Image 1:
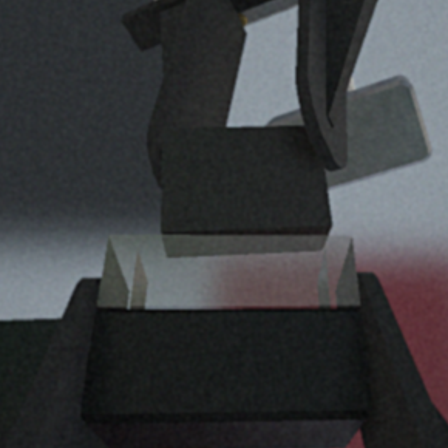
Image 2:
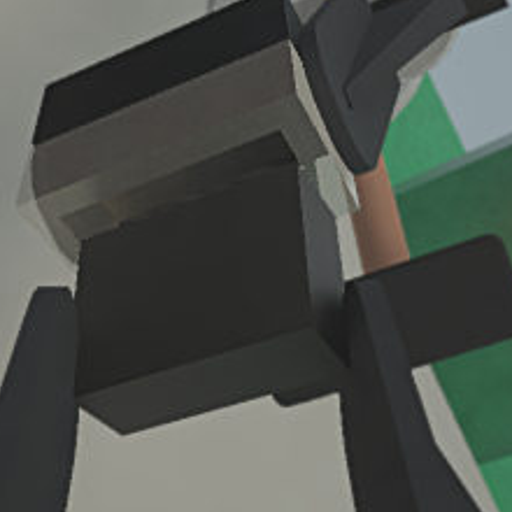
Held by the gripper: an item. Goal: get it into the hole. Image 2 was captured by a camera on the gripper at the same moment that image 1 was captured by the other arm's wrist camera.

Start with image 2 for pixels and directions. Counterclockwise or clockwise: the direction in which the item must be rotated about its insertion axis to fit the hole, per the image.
clockwise
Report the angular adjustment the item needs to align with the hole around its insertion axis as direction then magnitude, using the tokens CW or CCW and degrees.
CW 1.7
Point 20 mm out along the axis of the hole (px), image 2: (188, 330)
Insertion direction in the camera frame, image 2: [-0.06, -0.64, 0.77]
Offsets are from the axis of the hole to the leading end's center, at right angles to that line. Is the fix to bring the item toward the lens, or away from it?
Away from the lens, 1.2 mm.
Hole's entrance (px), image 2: (190, 208)
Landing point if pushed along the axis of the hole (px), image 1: (247, 265)
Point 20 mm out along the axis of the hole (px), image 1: (234, 174)
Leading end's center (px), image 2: (208, 225)
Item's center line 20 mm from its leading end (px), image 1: (241, 149)
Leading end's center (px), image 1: (247, 243)
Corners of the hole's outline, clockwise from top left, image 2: (58, 217), (279, 129), (321, 200), (112, 278)
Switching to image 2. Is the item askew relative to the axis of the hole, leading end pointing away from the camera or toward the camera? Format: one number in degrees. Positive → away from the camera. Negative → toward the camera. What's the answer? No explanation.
-8.2
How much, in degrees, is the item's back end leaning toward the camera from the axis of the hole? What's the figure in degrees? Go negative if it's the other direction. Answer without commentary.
-8.2
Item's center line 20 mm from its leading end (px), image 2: (208, 370)
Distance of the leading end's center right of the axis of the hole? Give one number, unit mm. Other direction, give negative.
2.2
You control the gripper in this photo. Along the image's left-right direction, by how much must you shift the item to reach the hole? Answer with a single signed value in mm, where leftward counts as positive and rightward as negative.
+2.2 mm
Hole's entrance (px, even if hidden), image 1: (232, 265)
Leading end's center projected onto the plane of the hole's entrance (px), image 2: (207, 202)
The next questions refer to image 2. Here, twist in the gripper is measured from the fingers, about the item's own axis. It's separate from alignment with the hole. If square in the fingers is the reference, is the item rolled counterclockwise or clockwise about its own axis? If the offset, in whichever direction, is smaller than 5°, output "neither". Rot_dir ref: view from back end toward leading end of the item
Counterclockwise
